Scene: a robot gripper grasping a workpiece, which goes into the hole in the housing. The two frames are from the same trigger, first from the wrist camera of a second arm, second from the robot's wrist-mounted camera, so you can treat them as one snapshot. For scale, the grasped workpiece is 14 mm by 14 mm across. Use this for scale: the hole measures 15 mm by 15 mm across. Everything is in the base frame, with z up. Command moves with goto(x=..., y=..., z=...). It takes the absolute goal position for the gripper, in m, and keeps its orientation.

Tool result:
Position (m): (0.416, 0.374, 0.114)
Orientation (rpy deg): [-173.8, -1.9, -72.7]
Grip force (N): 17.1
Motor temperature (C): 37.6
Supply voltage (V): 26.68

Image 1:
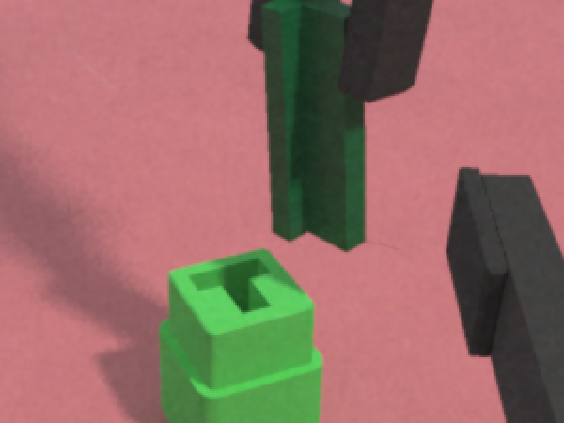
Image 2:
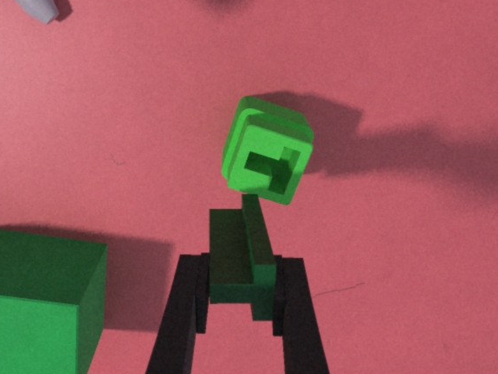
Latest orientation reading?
[-173.8, -1.9, -72.7]
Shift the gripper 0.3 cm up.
goto(x=0.416, y=0.374, z=0.117)
